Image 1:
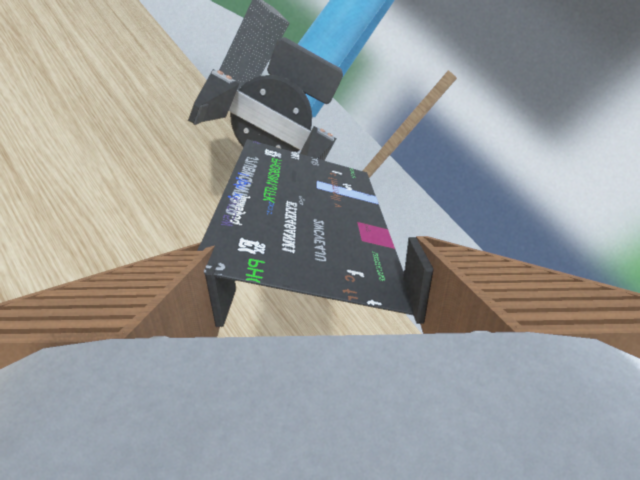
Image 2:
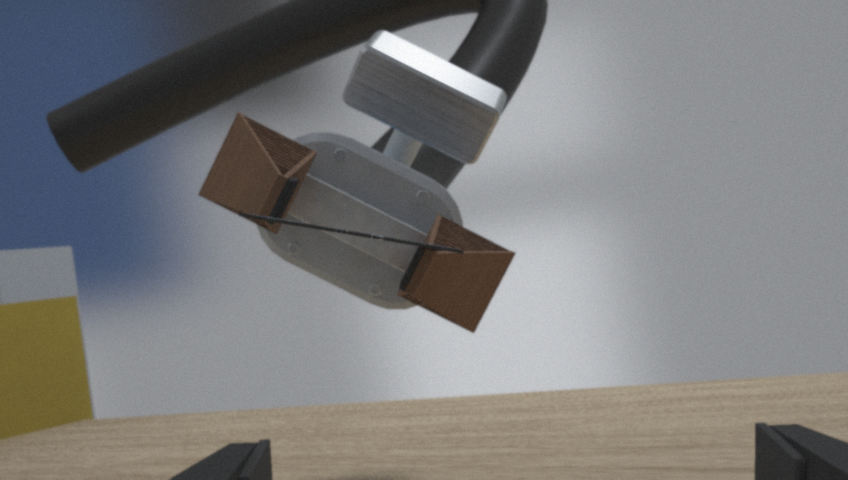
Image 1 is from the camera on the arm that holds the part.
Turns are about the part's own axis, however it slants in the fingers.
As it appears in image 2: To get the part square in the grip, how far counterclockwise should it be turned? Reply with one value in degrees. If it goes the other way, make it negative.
-17.4
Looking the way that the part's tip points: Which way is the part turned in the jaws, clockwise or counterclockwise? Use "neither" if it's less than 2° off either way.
Clockwise
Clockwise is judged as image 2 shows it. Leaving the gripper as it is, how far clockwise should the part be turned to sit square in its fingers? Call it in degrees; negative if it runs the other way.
17.4
